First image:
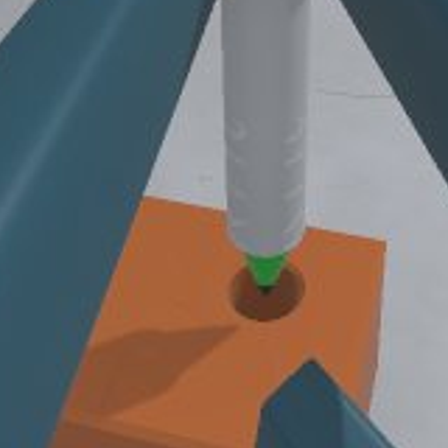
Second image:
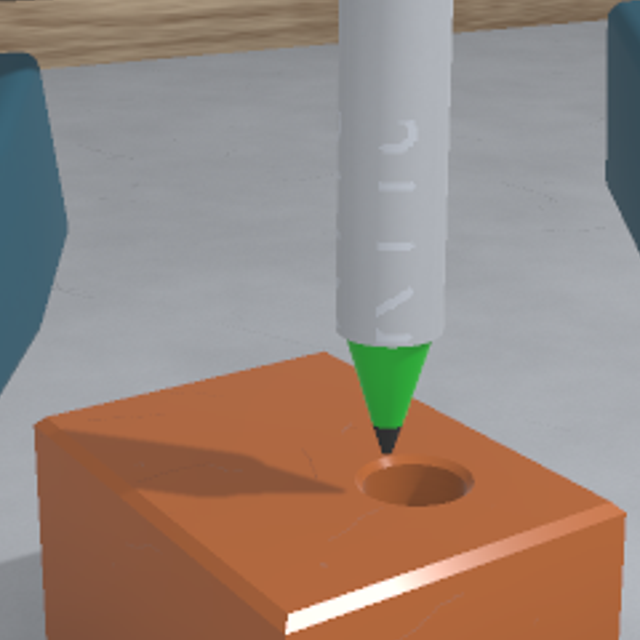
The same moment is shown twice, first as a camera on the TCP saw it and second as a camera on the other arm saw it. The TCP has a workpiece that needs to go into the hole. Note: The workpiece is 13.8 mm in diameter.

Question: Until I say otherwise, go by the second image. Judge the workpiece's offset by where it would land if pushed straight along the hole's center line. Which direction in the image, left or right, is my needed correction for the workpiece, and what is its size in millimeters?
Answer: Right, 3.7 mm

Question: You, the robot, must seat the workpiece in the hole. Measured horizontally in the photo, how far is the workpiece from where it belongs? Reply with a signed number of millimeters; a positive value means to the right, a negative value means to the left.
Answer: -3.7 mm

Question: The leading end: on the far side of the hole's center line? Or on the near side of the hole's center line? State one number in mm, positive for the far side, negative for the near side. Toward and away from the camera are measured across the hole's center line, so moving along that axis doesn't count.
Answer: -5.5
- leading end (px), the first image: (266, 293)
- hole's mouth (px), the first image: (264, 287)
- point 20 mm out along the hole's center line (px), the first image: (262, 213)
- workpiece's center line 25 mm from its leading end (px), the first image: (265, 194)
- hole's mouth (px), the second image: (414, 479)
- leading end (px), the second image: (386, 452)
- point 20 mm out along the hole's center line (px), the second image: (416, 340)
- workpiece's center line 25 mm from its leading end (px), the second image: (390, 271)
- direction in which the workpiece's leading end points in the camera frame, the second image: [-0.01, 0.96, 0.27]
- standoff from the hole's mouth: 6.4 mm
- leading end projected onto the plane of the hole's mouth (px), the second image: (386, 497)
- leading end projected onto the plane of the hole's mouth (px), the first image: (266, 316)
